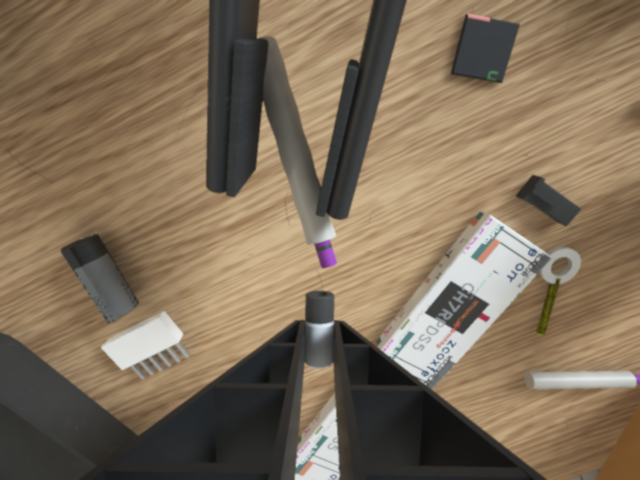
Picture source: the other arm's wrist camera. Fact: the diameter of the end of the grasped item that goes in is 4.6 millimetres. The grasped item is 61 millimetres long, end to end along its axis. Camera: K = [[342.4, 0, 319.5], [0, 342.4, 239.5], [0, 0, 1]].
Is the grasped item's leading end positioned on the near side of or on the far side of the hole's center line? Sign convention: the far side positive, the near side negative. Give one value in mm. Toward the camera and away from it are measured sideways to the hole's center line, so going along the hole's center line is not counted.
-15.1
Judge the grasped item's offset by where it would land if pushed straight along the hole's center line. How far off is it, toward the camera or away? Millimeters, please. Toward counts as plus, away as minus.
+15.1 mm
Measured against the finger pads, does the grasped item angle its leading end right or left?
right
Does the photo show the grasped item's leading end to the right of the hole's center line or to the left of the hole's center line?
right
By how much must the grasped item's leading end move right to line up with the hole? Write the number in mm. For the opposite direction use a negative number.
-2.7
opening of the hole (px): [319, 293]
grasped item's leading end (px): [329, 265]
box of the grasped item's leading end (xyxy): [321, 262, 337, 268]
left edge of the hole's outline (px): [312, 293]
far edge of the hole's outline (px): [320, 291]
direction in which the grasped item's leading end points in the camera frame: [0.29, 0.95, 0.12]
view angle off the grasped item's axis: 79°
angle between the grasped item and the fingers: 37°
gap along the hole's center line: 12.2 mm
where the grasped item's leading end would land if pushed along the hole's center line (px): [328, 308]
